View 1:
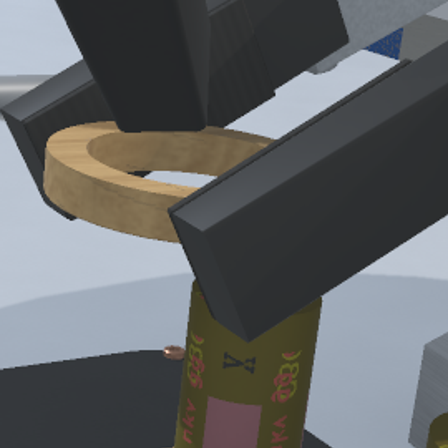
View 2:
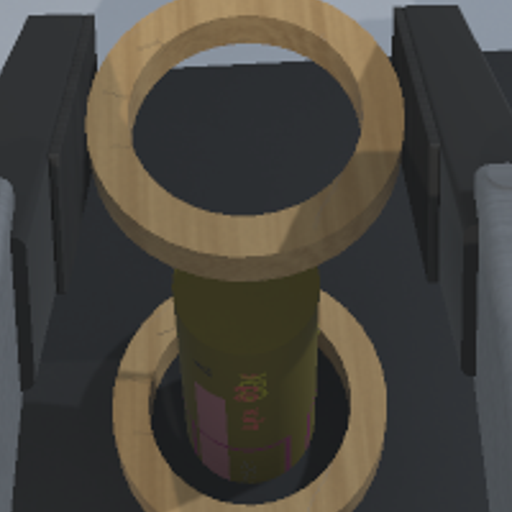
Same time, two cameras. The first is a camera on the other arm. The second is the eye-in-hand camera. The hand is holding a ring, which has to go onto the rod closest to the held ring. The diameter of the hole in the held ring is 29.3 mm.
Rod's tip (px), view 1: (257, 291)
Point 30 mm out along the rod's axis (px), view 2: (241, 153)
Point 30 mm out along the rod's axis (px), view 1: (283, 86)
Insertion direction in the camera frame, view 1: [-0.14, 0.93, 0.35]
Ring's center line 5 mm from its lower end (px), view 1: (195, 165)
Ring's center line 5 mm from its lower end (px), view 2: (245, 114)
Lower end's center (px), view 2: (246, 137)
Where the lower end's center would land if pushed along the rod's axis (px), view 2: (247, 196)
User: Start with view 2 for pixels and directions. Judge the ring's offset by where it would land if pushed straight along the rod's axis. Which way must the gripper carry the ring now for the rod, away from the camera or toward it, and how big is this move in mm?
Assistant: Toward the camera, 12.4 mm.
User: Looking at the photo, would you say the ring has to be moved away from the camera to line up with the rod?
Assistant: No
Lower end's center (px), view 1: (191, 201)
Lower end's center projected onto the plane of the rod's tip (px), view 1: (181, 298)
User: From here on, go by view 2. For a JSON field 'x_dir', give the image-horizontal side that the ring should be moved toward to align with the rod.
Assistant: left
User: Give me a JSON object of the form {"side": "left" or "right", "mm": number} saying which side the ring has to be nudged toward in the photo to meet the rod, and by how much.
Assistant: {"side": "left", "mm": 0.6}
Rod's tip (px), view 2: (246, 283)
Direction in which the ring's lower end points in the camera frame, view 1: [-0.14, 0.93, 0.35]
